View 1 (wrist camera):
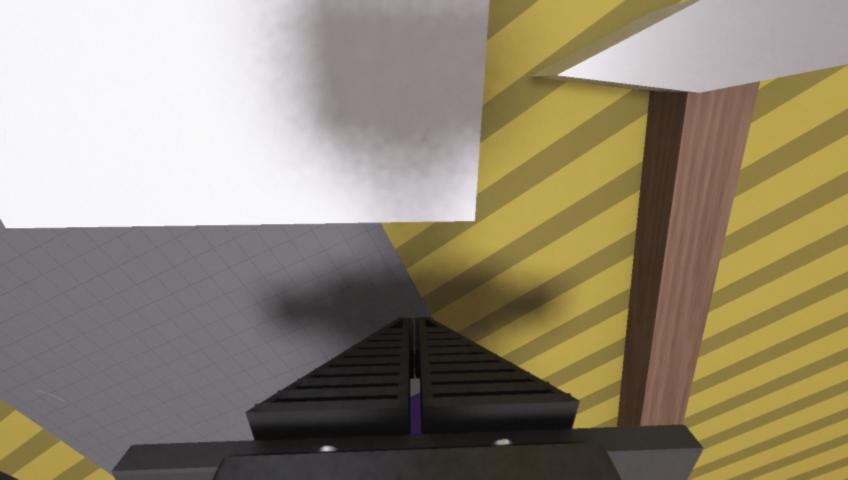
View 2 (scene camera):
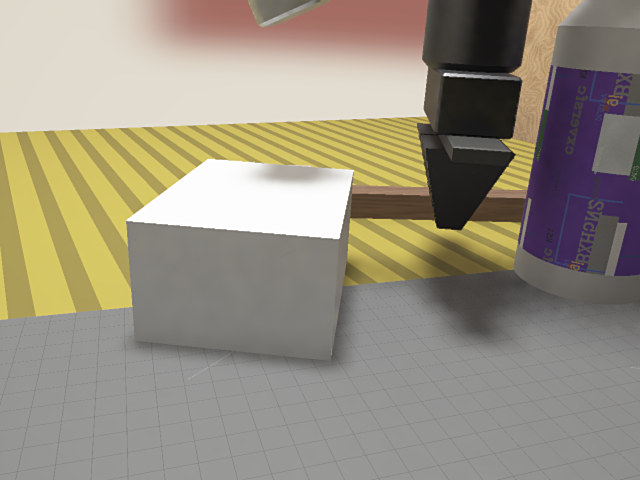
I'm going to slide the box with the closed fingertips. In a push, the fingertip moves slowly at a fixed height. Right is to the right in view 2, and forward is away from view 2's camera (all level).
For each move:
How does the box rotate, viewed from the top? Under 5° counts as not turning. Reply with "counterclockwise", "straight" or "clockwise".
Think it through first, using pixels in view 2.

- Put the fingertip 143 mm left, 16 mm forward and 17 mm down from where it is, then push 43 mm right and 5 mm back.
Center of mass: (259, 243)
Path: (167, 233) to (248, 240)
Looking along the push, its line passes 37 mm left of the center of mass.
Pushing on the left turns it clockwise.
Answer: clockwise
